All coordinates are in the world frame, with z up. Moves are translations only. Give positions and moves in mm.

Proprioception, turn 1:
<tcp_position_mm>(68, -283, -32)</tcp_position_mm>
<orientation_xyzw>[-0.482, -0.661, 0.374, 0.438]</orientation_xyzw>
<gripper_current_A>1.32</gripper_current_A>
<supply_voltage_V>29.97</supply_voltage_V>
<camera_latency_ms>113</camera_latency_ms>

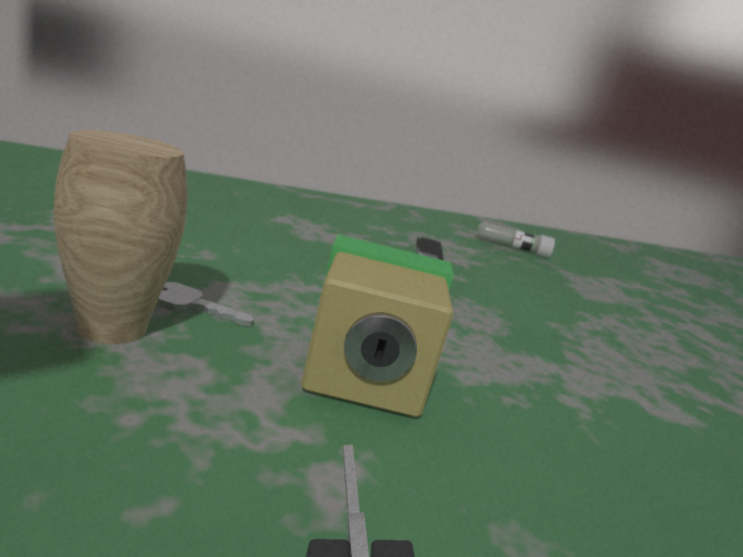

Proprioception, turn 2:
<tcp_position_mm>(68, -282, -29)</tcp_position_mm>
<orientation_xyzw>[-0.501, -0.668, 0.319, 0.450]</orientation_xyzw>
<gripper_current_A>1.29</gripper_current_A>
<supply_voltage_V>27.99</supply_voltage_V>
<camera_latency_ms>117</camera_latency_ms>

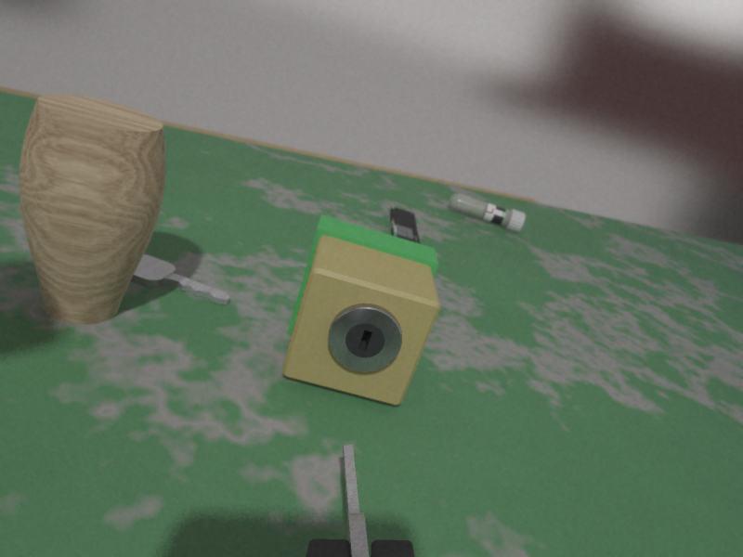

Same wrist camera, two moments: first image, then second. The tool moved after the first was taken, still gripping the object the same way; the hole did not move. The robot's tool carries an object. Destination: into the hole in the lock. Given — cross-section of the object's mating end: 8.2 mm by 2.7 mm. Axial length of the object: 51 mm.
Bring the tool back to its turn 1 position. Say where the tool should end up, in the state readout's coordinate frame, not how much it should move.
(68, -283, -32)

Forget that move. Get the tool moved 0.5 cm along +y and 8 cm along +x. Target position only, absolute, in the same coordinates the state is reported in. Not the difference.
(148, -277, -29)
